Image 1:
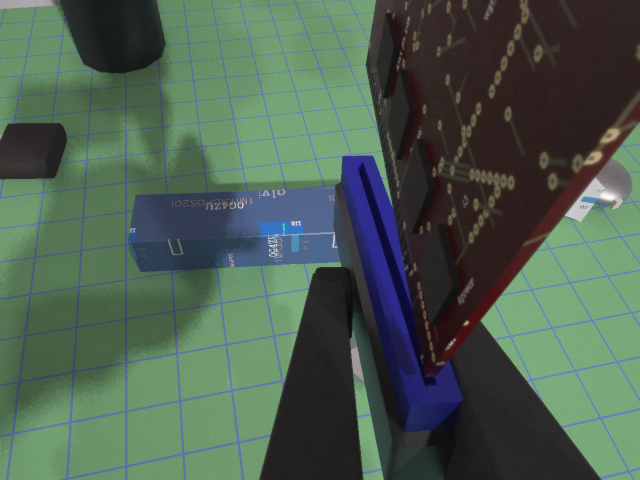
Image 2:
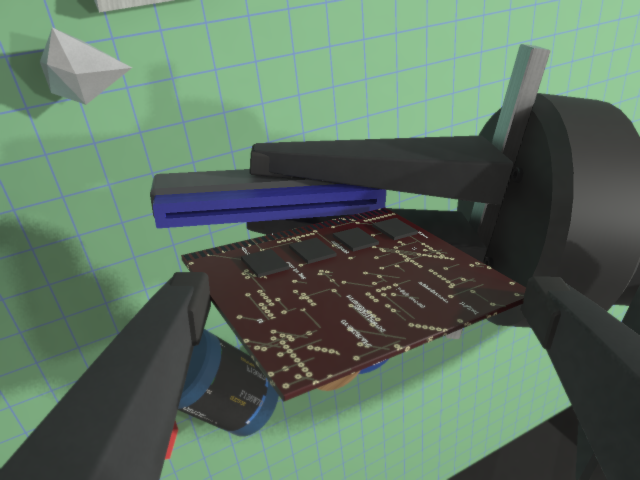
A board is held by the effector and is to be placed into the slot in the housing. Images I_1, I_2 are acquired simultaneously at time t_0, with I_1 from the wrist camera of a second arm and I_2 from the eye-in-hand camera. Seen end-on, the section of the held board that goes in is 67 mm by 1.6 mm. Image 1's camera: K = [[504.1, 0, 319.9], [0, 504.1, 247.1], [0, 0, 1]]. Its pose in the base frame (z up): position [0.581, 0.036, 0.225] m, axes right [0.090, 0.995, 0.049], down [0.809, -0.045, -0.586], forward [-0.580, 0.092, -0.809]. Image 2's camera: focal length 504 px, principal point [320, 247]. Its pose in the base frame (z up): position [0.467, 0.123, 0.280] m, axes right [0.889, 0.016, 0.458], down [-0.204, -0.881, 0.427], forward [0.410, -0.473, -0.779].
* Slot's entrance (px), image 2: [275, 208]
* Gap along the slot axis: 0.0151 m
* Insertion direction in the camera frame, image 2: [-0.21, -0.47, 0.86]

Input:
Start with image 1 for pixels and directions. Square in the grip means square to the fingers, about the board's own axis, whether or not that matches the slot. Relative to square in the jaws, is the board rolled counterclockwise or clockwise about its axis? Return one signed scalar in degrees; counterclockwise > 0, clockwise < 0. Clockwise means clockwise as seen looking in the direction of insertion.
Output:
0
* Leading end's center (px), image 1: [393, 190]
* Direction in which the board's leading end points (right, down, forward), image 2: [-0.52, -0.41, 0.75]
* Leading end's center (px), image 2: [293, 230]

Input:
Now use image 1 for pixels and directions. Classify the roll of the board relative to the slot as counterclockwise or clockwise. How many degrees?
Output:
0°

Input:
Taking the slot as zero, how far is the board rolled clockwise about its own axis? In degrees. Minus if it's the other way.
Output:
0
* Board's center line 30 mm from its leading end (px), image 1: [436, 41]

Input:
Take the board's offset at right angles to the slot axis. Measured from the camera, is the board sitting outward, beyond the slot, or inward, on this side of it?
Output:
Inward

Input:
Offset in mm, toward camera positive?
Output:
3.5 mm
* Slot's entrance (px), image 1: [385, 244]
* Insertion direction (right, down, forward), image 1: [-0.02, 0.78, 0.63]

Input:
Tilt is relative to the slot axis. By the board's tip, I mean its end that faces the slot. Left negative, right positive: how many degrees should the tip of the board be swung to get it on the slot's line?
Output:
6°

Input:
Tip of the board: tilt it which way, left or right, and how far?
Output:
6° to the right
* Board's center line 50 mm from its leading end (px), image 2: [402, 318]
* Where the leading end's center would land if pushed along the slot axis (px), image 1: [385, 256]
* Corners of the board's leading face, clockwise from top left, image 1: [366, 69], [373, 69], [434, 368], [423, 368]
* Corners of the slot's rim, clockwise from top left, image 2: [168, 212], [374, 198], [373, 204], [168, 218]

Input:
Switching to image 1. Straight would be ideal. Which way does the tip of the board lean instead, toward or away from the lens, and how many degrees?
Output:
Away from the lens, 18°

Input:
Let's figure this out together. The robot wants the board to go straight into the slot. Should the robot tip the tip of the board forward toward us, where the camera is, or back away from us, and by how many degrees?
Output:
Forward toward us, 18 degrees.
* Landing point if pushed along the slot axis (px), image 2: [286, 209]
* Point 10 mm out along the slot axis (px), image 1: [391, 203]
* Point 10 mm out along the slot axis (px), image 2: [279, 221]

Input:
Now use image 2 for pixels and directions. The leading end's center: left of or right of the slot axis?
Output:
Right

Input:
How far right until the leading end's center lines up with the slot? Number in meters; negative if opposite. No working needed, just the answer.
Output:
-0.0031
